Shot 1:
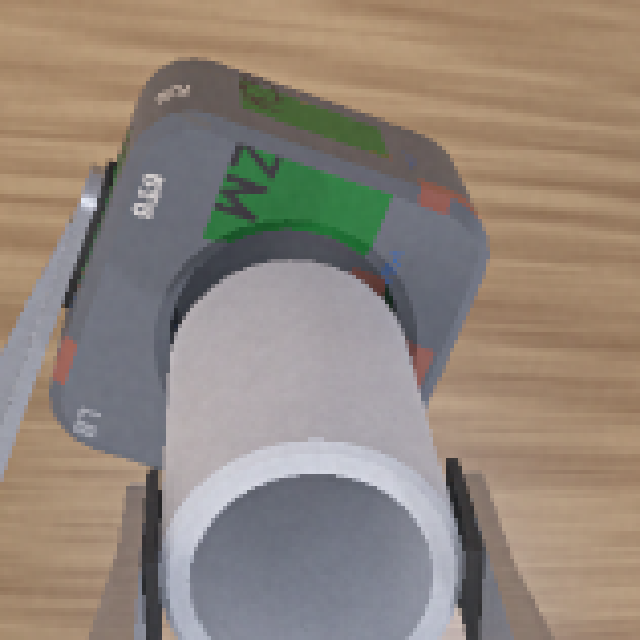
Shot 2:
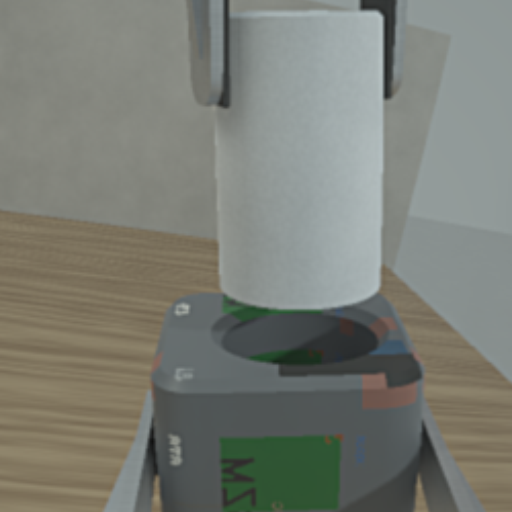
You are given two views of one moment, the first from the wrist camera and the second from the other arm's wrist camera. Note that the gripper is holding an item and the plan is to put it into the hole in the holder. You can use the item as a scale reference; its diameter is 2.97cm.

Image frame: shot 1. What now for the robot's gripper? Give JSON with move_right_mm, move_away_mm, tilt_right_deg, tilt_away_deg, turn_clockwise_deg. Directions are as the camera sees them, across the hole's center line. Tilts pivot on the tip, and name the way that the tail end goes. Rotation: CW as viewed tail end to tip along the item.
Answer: {"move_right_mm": -0.1, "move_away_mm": 0.1, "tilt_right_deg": 0, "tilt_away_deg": 0, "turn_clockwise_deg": 0}
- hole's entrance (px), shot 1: [285, 345]
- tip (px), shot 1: [289, 373]
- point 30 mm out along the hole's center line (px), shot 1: [297, 449]
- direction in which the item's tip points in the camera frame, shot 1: [-0.02, -0.35, 0.94]
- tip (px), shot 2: [299, 282]
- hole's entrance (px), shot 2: [299, 329]
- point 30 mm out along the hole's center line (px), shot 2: [299, 173]
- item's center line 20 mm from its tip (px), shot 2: [299, 176]
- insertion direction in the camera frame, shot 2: [0.02, 0.94, 0.33]
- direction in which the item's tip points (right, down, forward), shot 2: [0.02, 0.94, 0.33]
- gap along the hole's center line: 9.3 mm
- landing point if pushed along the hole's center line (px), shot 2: [300, 329]
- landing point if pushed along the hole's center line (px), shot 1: [286, 344]
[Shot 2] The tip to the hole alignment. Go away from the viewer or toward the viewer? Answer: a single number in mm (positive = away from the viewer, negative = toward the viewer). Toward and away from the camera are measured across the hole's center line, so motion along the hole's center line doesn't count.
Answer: -0.1
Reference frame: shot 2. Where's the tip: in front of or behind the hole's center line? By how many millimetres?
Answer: 0.1 mm behind
